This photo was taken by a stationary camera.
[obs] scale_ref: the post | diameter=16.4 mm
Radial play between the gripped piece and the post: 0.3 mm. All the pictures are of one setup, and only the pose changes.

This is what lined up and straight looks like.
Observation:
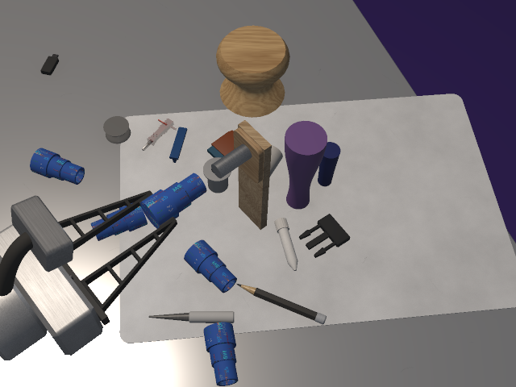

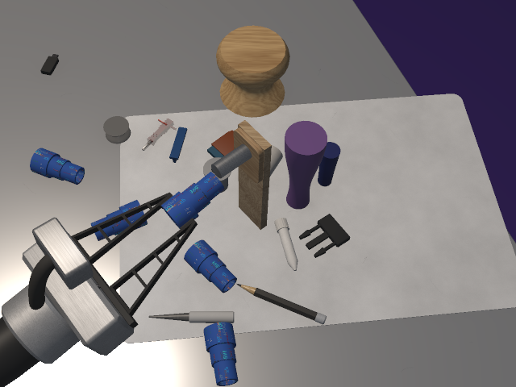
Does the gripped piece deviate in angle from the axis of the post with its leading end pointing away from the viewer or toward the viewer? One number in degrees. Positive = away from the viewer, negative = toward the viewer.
-10.4
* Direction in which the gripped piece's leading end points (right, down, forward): [0.76, -0.63, 0.17]

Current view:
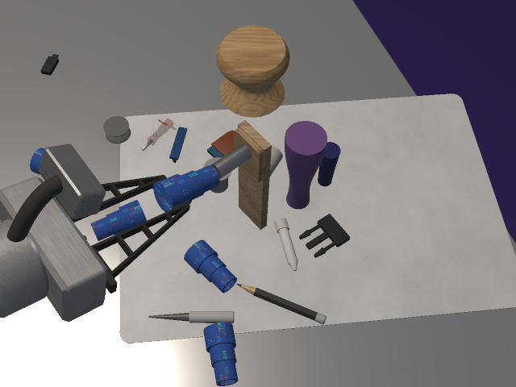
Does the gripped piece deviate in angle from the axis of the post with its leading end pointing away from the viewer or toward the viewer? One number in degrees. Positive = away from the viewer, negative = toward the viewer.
12.0
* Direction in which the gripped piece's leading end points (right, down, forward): [0.76, -0.37, 0.54]

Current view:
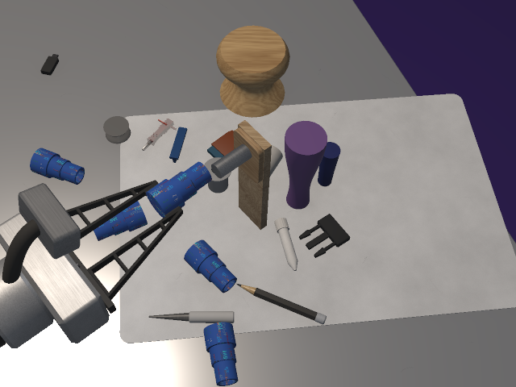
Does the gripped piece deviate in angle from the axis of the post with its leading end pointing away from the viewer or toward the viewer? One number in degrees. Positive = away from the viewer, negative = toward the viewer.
-1.6
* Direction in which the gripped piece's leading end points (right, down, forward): [0.76, -0.57, 0.32]

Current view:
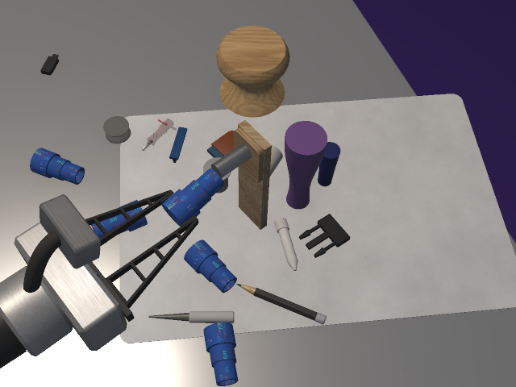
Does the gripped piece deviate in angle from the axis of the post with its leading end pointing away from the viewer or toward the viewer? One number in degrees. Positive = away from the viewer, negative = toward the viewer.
-6.0
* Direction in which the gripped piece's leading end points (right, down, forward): [0.72, -0.65, 0.24]

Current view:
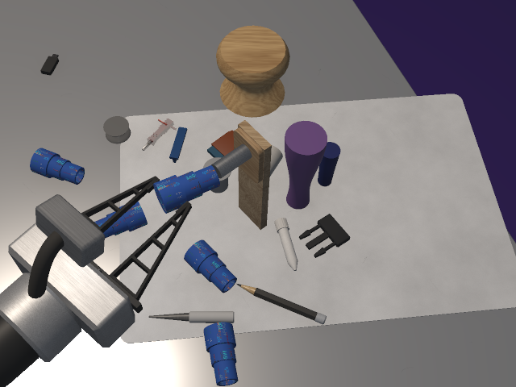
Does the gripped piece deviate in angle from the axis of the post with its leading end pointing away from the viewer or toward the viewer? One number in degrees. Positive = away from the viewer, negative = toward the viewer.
-5.7
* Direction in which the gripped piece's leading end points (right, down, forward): [0.89, -0.38, 0.26]

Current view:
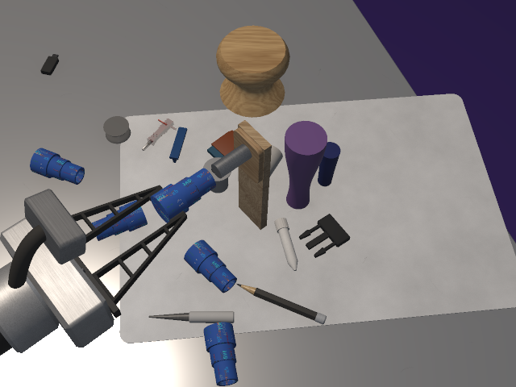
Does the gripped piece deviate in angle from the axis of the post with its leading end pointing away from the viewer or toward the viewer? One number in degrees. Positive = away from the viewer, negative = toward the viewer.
0.9
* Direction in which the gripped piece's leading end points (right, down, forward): [0.76, -0.53, 0.37]

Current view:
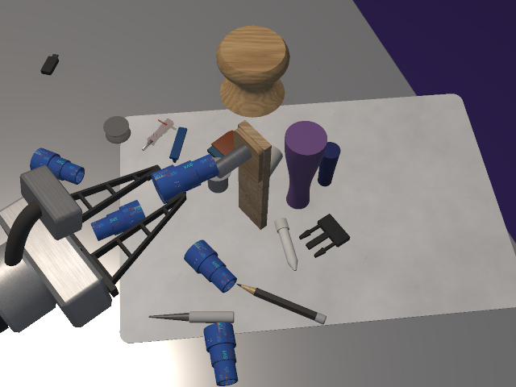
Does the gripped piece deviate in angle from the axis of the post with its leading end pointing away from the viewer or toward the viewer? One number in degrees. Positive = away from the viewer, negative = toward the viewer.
-6.8
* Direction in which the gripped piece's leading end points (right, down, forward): [0.88, -0.40, 0.25]
